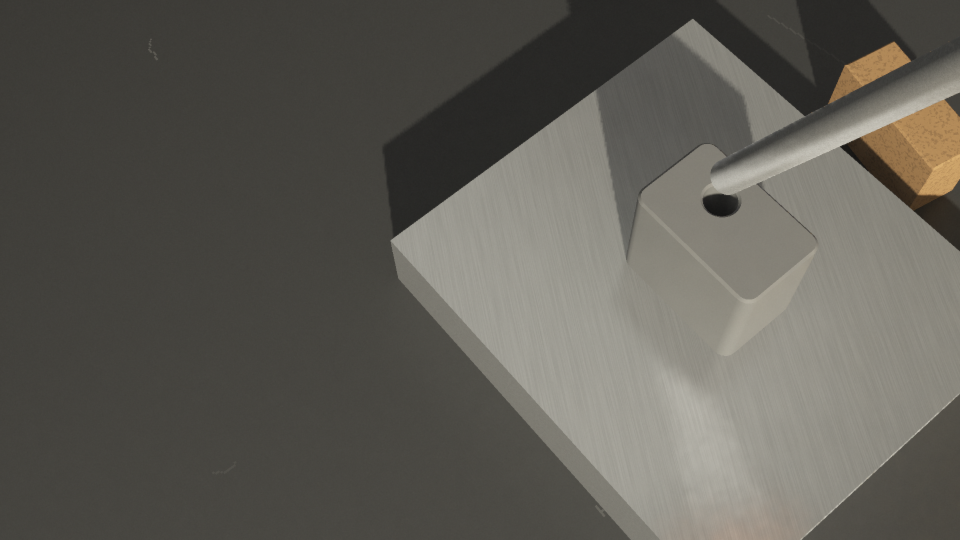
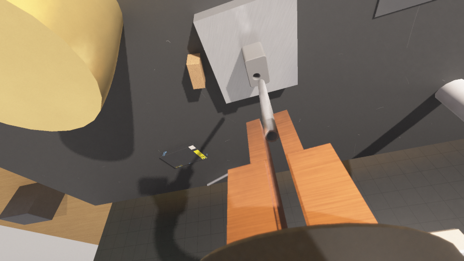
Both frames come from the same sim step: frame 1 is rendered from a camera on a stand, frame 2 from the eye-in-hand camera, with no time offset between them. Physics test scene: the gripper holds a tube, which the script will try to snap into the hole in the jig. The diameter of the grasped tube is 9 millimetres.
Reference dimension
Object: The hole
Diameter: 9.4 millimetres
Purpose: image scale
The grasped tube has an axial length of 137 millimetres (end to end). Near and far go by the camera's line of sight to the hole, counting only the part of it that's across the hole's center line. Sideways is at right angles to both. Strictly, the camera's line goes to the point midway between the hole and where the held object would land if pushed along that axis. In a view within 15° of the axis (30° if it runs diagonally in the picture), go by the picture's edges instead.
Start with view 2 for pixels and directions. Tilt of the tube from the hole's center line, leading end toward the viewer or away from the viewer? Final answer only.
Away

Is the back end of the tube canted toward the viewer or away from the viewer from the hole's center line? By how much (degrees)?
24 deg toward

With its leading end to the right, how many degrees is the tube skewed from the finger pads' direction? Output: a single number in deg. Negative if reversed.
1

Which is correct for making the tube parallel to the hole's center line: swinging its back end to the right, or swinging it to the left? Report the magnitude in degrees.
2 deg right

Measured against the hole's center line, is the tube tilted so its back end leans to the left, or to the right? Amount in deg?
2 deg left

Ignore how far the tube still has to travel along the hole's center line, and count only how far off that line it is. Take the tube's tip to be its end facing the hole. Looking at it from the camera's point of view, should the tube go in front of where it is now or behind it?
behind
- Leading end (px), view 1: (726, 177)
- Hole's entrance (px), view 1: (720, 199)
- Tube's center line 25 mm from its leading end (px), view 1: (778, 152)
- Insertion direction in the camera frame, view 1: [0.03, 0.43, 0.90]
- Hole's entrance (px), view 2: (256, 76)
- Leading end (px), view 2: (261, 82)
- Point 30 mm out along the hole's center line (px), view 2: (260, 90)
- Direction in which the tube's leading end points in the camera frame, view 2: [0.09, -0.47, 0.88]
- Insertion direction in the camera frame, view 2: [-0.08, -0.76, 0.65]
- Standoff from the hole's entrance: 17 mm
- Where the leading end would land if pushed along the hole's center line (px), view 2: (258, 75)
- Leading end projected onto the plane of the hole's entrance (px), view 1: (715, 210)
